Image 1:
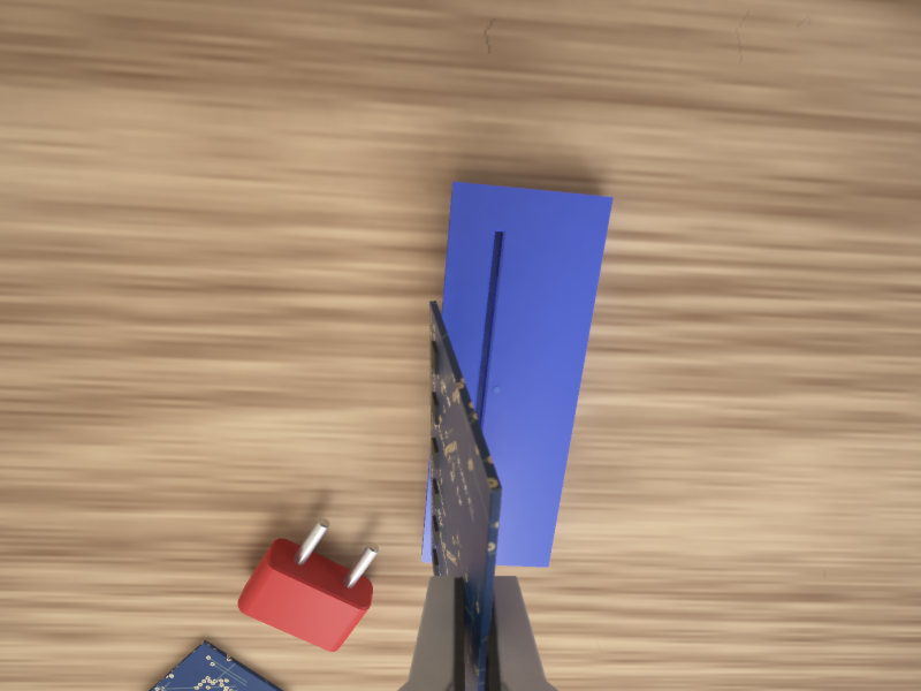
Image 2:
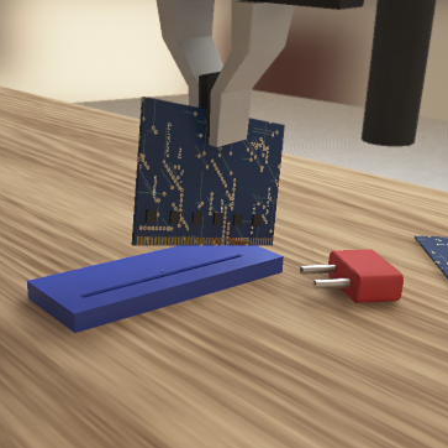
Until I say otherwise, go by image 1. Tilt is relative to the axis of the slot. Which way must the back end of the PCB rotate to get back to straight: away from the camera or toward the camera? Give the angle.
Toward the camera, 13°

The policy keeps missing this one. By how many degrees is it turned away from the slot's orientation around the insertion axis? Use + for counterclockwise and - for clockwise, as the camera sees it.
5°

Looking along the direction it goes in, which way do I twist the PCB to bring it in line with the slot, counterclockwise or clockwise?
Twist it 5° clockwise.

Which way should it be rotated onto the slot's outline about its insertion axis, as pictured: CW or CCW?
CW

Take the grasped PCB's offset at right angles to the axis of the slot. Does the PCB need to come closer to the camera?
Yes.

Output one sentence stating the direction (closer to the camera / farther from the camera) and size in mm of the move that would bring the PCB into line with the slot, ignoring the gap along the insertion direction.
Move it 11.0 mm closer to the camera.

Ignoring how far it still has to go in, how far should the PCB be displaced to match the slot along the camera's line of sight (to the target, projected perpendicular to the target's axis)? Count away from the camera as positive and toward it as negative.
-11.0 mm

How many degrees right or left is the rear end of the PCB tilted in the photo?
7° right.

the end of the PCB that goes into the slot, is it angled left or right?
left

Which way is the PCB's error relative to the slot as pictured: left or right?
Left
